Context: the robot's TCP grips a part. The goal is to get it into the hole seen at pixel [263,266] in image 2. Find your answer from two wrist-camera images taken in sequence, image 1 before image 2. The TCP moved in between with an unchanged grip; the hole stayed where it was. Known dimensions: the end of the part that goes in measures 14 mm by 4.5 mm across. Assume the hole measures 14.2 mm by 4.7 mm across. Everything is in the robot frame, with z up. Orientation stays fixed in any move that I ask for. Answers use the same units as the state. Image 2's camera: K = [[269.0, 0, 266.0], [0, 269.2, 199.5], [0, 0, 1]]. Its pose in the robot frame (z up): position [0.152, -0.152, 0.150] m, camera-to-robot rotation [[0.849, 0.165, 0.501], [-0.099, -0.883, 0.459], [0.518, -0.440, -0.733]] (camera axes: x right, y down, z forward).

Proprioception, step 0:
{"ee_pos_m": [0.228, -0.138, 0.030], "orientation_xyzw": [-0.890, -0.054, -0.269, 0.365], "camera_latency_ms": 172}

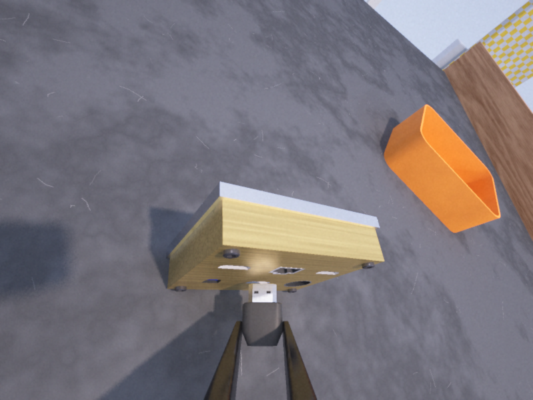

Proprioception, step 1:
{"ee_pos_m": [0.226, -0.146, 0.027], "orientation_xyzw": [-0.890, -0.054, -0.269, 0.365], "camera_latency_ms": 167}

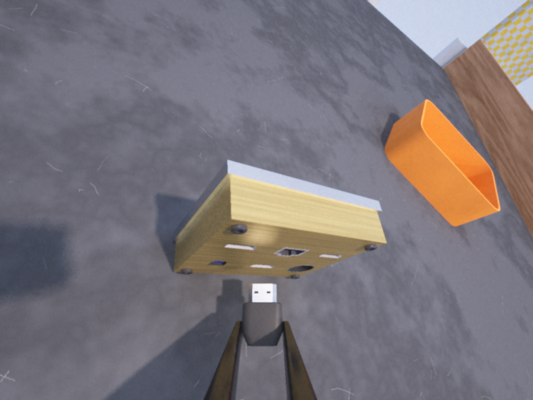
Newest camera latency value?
167 ms
